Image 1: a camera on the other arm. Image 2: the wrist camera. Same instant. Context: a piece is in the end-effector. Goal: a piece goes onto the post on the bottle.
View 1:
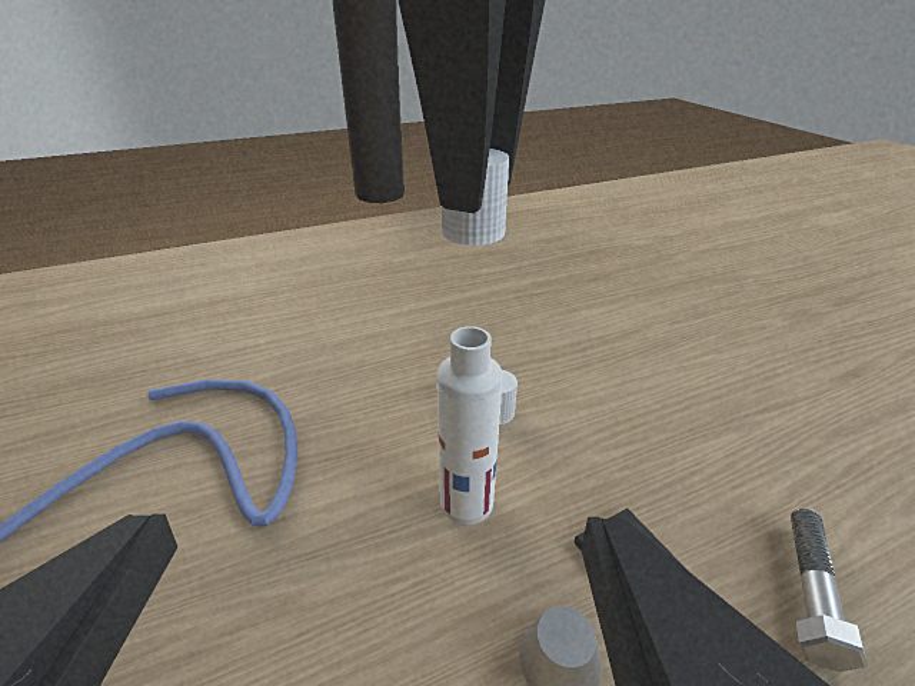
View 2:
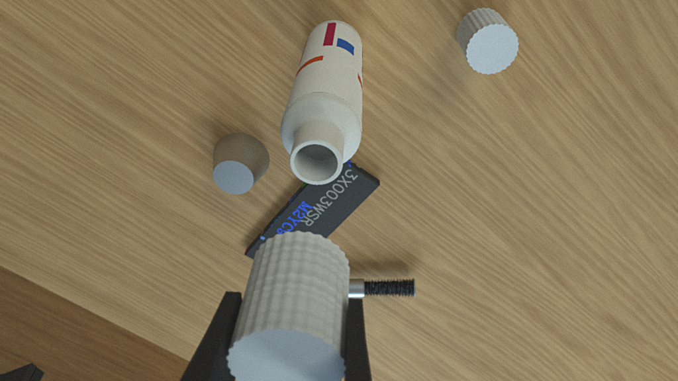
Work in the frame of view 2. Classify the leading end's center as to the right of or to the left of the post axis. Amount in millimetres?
Right, 0.5 mm

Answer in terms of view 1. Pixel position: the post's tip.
[470, 337]

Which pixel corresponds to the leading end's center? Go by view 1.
[473, 232]

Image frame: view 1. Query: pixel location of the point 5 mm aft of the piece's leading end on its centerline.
[473, 217]

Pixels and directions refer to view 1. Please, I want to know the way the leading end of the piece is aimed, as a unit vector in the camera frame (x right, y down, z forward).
[0.00, 0.81, 0.58]

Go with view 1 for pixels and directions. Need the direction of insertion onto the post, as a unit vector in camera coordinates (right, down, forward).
[0.00, 0.81, 0.59]

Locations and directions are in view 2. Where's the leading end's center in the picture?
[301, 267]

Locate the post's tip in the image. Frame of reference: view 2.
[315, 163]

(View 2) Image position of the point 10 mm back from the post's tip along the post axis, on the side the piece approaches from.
[312, 183]

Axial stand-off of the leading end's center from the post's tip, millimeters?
41.5 mm

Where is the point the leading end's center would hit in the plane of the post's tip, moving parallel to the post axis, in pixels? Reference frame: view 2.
[317, 163]

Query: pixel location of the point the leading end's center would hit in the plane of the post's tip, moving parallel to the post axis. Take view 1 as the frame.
[471, 336]

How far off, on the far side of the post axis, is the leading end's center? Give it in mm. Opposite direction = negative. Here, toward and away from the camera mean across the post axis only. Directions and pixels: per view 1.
0.5
